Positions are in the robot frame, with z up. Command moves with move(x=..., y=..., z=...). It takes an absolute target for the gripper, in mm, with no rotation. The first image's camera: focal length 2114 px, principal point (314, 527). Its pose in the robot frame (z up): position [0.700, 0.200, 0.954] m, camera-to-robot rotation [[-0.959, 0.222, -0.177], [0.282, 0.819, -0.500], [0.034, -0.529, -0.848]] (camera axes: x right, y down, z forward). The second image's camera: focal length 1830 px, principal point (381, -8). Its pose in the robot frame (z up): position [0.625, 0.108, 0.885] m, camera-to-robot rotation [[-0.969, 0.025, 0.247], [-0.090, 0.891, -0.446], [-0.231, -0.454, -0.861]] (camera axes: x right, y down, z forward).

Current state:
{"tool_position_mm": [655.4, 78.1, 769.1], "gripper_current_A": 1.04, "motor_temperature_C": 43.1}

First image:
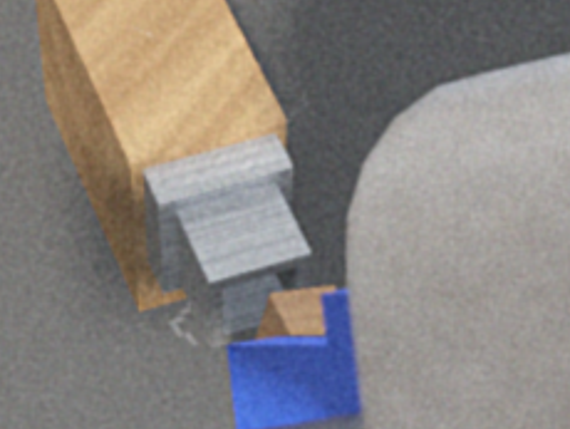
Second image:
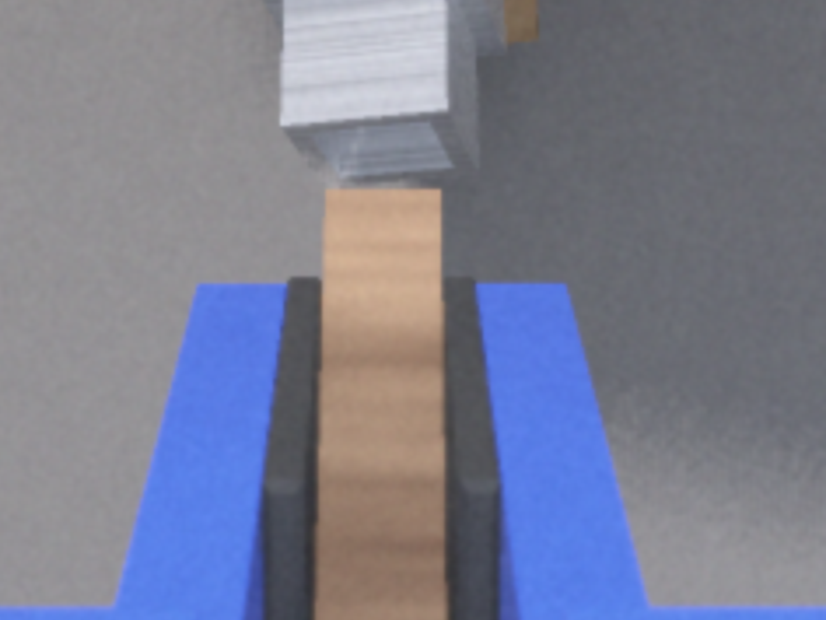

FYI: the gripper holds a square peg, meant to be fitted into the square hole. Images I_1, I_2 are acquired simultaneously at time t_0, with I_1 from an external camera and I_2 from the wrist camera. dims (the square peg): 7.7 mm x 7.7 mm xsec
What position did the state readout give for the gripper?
[655.4, 78.1, 769.1]

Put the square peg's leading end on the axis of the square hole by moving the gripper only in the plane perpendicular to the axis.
move(x=656.7, y=78.2, z=763.7)
